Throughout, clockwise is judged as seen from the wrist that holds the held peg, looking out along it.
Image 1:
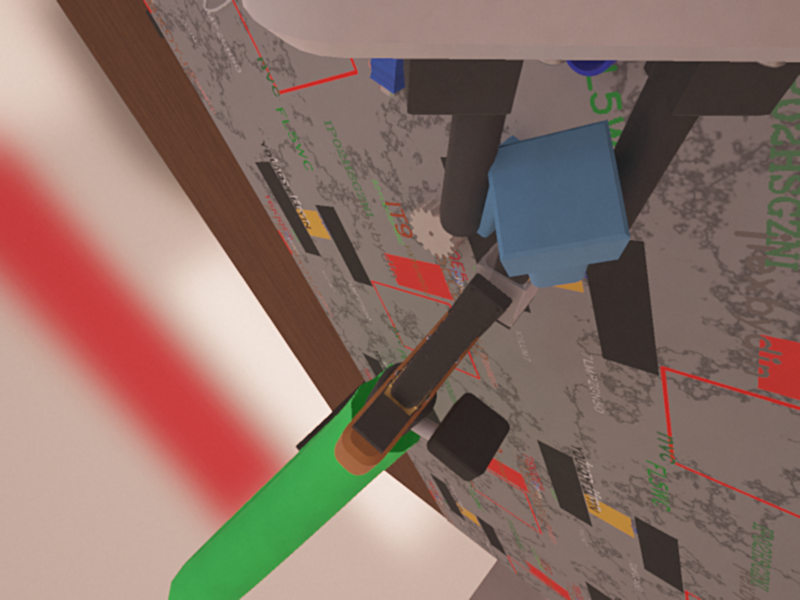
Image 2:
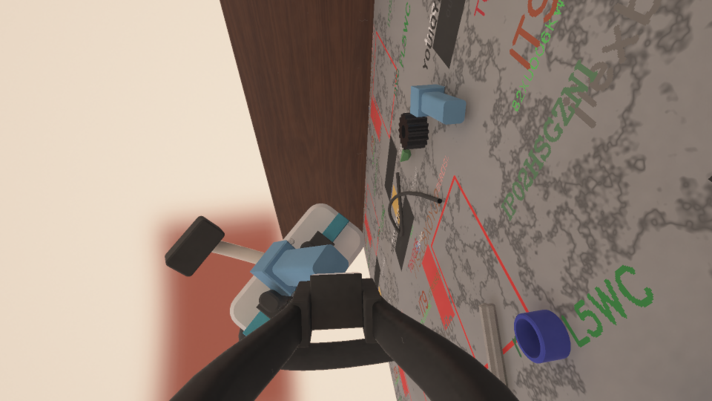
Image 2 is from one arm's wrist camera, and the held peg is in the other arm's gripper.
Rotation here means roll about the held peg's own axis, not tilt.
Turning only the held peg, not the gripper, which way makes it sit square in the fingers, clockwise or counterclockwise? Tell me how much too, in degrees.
5° clockwise
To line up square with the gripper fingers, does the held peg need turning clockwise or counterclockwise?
Clockwise
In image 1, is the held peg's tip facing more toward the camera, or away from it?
Away
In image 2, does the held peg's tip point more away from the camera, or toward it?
Toward
